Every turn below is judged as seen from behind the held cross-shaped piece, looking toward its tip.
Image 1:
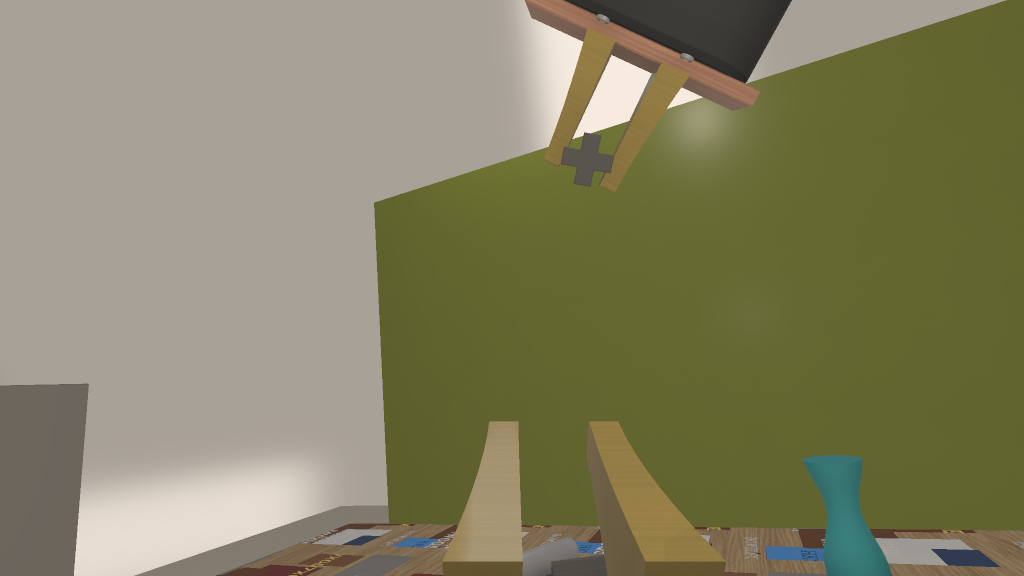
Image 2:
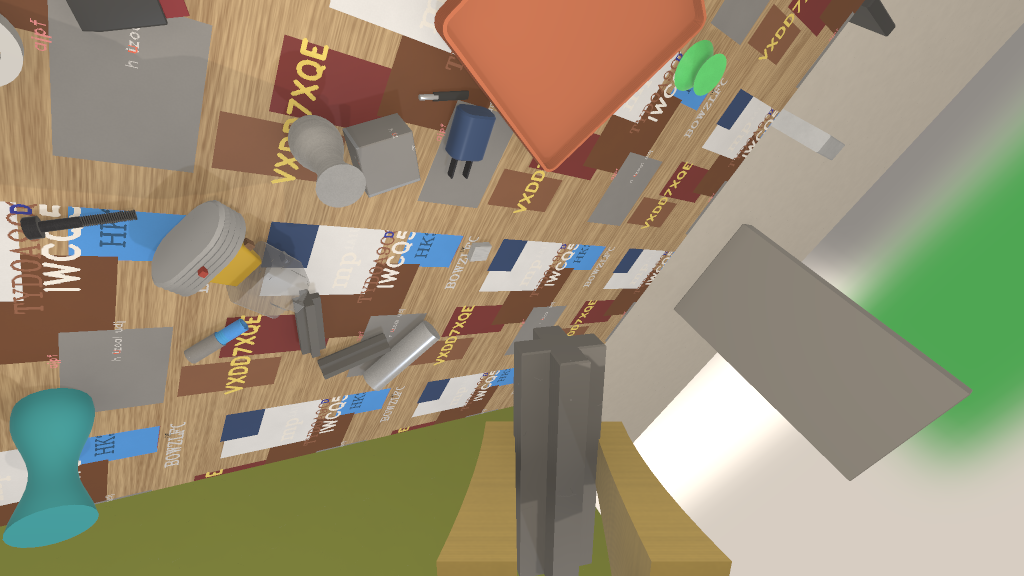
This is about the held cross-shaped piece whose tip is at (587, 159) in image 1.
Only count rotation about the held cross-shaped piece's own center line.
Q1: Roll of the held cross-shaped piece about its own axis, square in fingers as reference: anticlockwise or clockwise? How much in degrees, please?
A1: 14° clockwise
